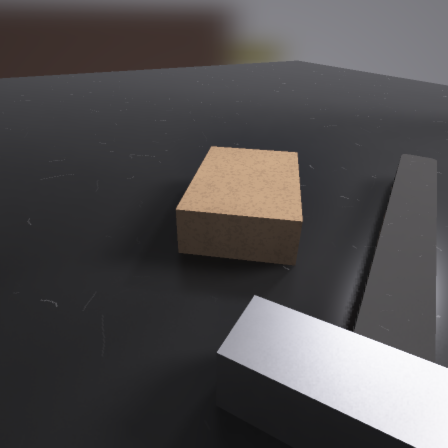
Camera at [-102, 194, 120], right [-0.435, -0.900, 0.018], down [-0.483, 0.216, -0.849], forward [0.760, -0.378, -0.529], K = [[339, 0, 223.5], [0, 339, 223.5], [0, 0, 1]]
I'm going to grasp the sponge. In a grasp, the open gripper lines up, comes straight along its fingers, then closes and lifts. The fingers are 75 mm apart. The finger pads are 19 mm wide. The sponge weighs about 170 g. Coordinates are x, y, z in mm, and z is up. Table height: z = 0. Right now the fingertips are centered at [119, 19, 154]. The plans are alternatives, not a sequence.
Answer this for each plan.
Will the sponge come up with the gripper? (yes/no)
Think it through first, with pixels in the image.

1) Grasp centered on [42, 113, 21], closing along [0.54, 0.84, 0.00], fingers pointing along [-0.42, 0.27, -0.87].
Open fingertips: [174, 213] and [305, 224]
Their height above the table: 21 mm
Way in: clear.
The fingers overlap it by 15 mm from their tips.
Width at the pads: 68 mm
Once gripped, the pads press on it head-on.
Weight: about 170 g
Center of mass: [246, 195]
The pads can hold that.
Answer: yes

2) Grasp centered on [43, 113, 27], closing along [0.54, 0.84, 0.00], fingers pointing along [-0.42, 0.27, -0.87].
Open fingertips: [173, 204] and [306, 214]
Their height above the table: 27 mm
Way in: clear.
The fingers overlap it by 8 mm from their tips.
Width at the pads: 67 mm
Once gripped, the pads press on it head-on.
Weight: about 170 g
Center of mass: [246, 195]
The pads can hold that.
Answer: yes

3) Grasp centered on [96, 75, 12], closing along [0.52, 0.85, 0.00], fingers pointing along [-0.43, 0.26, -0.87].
Open fingertips: [200, 181] and [301, 187]
Their height above the table: 12 mm
Way in: clear.
The fingers overlap it by 25 mm from their tips.
Width at the pads: 69 mm
Once gripped, the pads press on it head-on.
Weight: about 170 g
Center of mass: [246, 195]
The pads can hold that.
Answer: yes
